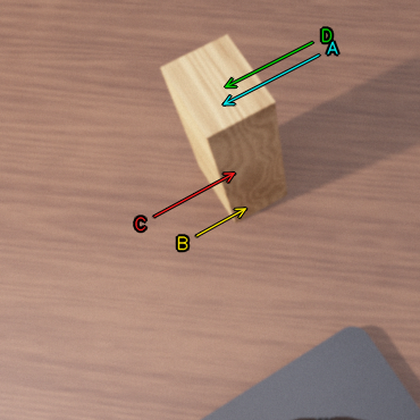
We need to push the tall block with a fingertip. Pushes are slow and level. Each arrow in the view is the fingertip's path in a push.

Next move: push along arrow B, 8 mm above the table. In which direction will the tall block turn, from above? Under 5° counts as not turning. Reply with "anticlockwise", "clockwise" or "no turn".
anticlockwise
